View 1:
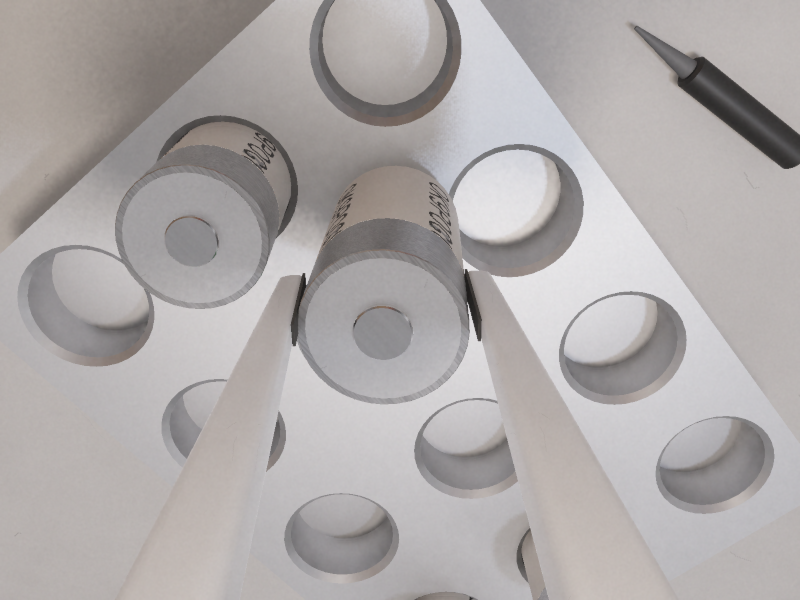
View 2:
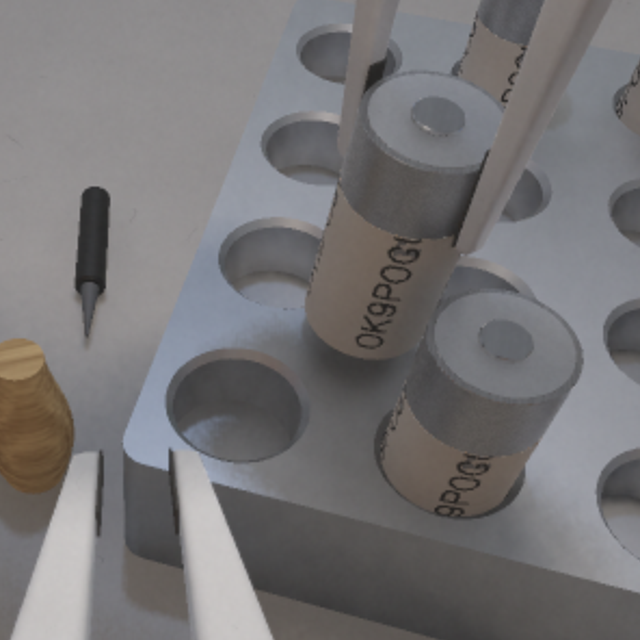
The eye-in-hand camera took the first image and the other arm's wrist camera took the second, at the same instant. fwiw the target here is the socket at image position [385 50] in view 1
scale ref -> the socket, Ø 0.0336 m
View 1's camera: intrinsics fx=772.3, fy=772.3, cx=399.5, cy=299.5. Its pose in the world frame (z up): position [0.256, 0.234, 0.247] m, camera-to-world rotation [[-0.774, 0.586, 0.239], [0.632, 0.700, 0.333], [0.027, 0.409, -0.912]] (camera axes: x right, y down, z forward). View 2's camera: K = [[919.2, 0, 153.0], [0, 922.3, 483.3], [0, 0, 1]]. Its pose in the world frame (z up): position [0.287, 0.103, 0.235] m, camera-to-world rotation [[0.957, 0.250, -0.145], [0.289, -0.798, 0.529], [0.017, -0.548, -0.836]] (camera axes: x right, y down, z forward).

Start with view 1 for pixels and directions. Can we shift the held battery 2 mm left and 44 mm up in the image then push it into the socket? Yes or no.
No. Swing the held battery's tail end 3.5° right, pivoting on its tip. Then make that move, and guide it straight in.
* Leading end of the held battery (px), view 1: (395, 227)
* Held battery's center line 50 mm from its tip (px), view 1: (385, 307)
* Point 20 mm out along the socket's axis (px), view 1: (386, 60)
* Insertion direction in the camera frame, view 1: [-0.03, -0.41, 0.91]
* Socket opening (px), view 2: (237, 402)
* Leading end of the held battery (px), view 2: (365, 311)
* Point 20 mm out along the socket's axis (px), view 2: (245, 351)
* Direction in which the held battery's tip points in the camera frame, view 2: [-0.05, 0.51, 0.86]
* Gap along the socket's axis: 7 mm
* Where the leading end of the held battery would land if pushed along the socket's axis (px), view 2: (360, 328)
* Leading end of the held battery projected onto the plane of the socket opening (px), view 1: (395, 219)
